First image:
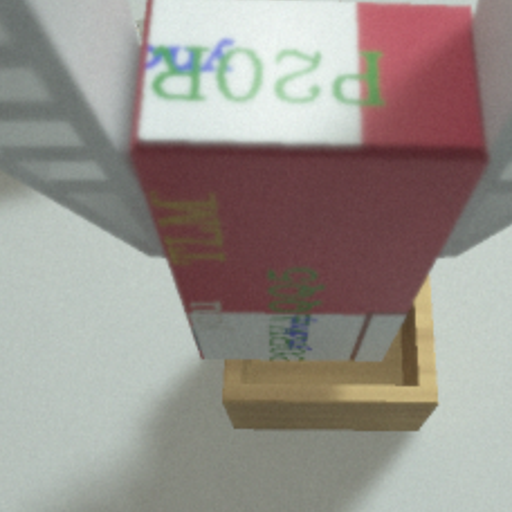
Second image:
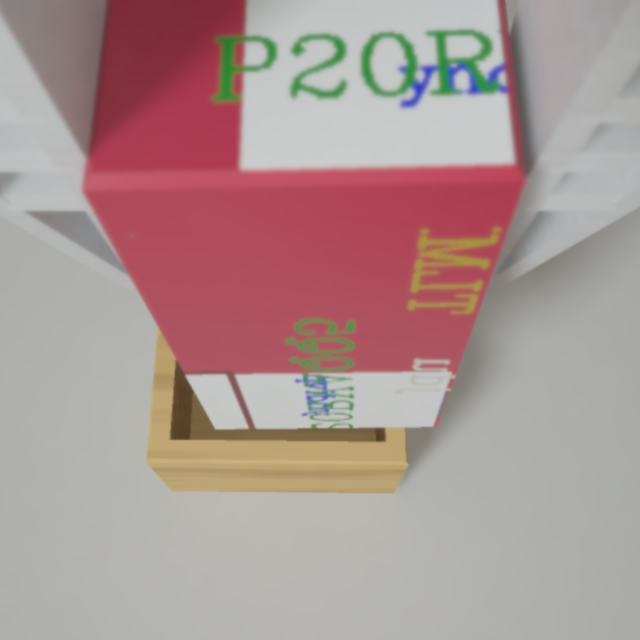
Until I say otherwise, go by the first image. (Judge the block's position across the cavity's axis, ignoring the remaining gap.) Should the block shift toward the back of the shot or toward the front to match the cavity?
Toward the front
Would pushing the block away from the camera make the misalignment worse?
Yes
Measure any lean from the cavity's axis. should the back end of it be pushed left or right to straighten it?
left
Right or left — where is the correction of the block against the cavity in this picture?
Right
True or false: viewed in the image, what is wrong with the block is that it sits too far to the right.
False
